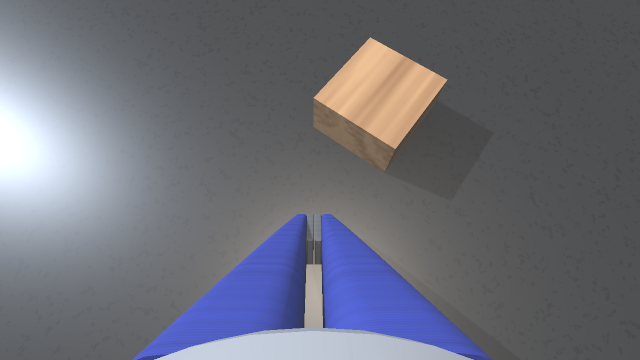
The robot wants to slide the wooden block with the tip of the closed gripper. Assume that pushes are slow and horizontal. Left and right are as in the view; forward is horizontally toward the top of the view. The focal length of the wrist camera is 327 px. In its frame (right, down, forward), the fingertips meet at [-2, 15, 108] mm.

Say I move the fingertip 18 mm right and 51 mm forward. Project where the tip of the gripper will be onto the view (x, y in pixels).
[360, 98]

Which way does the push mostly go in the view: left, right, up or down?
up

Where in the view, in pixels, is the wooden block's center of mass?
[377, 104]

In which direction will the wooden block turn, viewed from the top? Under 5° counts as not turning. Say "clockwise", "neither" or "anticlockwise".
clockwise
